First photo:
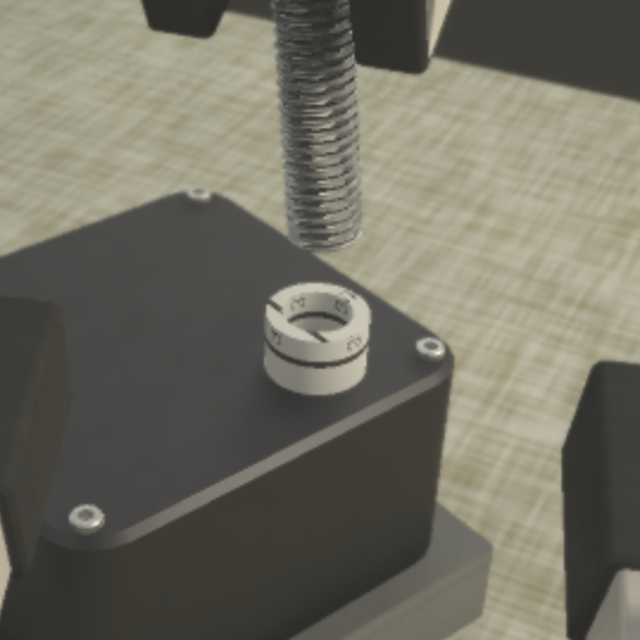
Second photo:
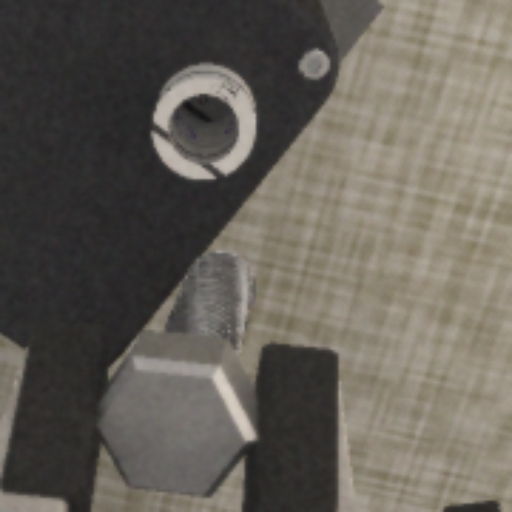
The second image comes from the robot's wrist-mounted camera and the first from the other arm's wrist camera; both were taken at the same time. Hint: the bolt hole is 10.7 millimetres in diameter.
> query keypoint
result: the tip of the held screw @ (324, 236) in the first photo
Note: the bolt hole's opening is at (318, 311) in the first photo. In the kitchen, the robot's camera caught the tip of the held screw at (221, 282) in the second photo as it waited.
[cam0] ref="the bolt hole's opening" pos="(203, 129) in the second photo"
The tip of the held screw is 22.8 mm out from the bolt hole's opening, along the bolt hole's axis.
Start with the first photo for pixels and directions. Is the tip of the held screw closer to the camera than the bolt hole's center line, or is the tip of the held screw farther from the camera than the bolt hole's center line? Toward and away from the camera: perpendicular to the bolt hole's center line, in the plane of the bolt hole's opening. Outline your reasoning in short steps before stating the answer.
The first photo: leading end at (324, 236), bolt hole at (318, 311)
The second photo: leading end at (221, 282), bolt hole at (203, 129)
Let g be the gap along the axis, d the offset away from the first photo's camera, and s the offset to the right in the first photo
s ≈ 0.3 mm
In the first photo it looks 9.8 mm out along the axis: 0.83 g + 0.56 d = 9.8
In the second photo it looks 20.3 mm out along the axis: 0.25 g - 0.92 d - 0.29 s = 20.3
Solving: g = 22.6 mm, d = -16.0 mm
Final answer: closer

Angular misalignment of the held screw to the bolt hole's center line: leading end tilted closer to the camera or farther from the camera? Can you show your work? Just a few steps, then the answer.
Leading end at (324, 236)
30 mm back along its center line: (313, 10)
If it were straight, that would be at (337, 14)
The difference has a component of 4.2 px farther from the camera
At about 3.33 px/mm, that's 4.2 / 3.33 = 1.3 mm
Its back end leans asin(1.3 / 30) = 2° that way, so its leading end points closer to the camera
Final answer: closer

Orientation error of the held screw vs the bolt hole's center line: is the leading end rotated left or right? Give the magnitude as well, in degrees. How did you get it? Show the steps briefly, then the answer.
Leading end at (324, 236)
30 mm back along its center line: (313, 10)
If it were straight, that would be at (337, 14)
The difference has a component of 23.9 px left
At about 8.58 px/mm, that's 23.9 / 8.58 = 2.8 mm
Its back end leans asin(2.8 / 30) = 5° that way, so its leading end points right
Final answer: right, 5°

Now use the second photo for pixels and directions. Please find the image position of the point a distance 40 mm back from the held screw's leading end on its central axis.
(178, 408)

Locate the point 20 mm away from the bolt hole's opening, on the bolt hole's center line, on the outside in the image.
(199, 167)

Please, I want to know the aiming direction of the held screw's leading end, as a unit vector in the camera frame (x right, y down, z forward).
[0.20, -0.41, 0.89]

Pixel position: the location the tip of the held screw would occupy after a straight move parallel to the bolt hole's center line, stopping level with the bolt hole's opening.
(224, 228)

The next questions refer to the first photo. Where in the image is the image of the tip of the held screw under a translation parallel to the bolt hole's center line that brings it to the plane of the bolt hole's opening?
(316, 376)

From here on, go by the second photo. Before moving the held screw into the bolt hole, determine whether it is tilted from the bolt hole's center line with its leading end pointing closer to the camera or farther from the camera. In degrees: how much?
farther, 1°
